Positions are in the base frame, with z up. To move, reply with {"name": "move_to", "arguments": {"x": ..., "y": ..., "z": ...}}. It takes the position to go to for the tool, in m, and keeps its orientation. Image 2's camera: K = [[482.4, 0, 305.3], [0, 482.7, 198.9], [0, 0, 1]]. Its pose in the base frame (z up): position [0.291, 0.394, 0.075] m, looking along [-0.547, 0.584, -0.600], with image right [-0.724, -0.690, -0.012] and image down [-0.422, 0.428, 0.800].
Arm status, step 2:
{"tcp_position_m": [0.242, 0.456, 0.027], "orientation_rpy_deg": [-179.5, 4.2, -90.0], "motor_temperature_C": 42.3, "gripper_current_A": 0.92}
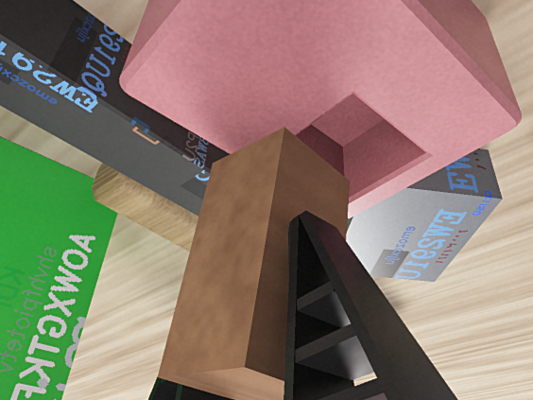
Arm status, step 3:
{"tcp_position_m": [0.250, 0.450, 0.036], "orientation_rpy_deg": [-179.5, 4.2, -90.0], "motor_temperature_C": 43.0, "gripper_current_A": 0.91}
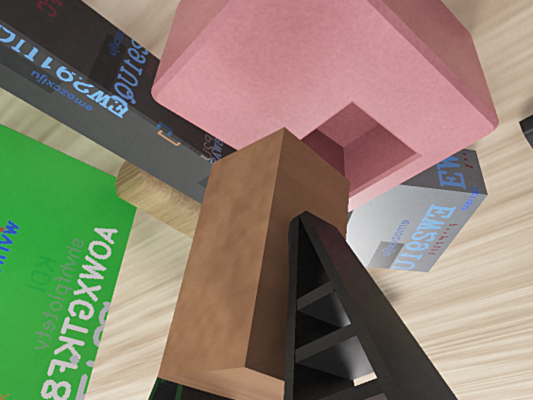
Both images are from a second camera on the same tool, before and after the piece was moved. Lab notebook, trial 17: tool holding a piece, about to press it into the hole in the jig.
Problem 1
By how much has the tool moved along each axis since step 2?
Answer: [0.008, -0.006, 0.009]
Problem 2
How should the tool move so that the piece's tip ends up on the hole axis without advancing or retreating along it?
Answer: {"name": "move_to", "arguments": {"x": 0.234, "y": 0.447, "z": 0.036}}
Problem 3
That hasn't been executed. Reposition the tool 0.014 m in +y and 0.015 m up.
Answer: {"name": "move_to", "arguments": {"x": 0.250, "y": 0.464, "z": 0.051}}
